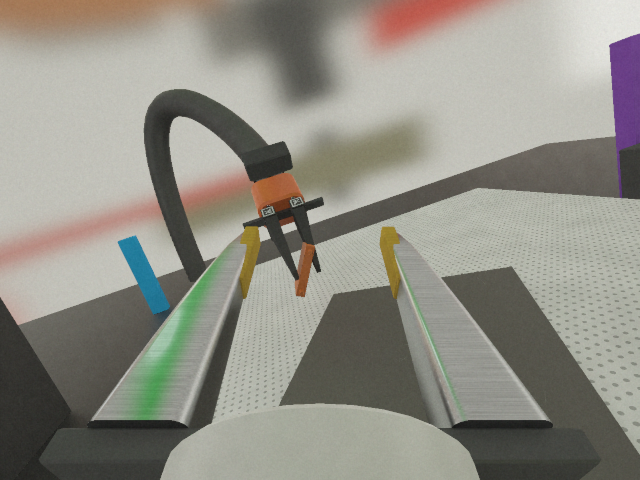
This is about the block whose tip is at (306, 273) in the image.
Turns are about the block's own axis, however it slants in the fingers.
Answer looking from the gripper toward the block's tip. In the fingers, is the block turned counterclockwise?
Yes

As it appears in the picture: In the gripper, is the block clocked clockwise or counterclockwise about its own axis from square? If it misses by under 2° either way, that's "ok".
Clockwise

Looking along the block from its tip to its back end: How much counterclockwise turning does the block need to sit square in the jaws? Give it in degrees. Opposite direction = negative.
30
